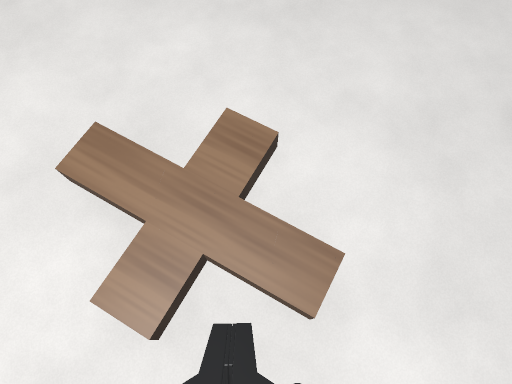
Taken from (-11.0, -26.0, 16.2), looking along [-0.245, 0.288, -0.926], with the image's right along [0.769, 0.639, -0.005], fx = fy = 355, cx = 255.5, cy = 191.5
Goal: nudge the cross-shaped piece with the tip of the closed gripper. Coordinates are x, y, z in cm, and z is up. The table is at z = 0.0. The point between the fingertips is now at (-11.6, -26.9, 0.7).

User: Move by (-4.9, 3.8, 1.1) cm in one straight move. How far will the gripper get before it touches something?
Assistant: About 2.4 cm

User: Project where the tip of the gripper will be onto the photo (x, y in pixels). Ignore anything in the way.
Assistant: (204, 194)
